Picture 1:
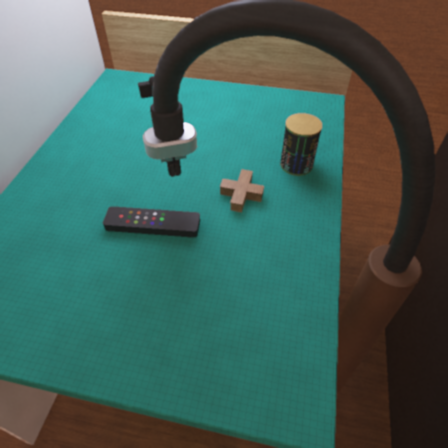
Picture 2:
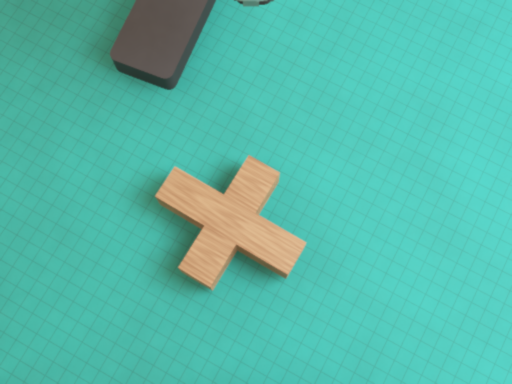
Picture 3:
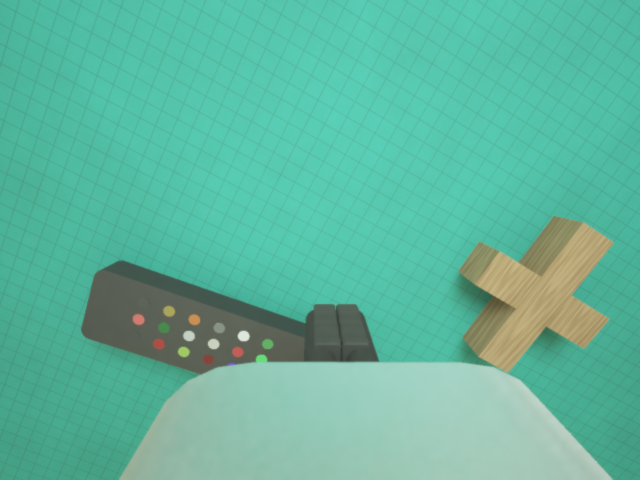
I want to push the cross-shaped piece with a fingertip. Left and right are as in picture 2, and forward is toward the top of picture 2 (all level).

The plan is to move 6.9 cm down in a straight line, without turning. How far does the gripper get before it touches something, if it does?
All the way
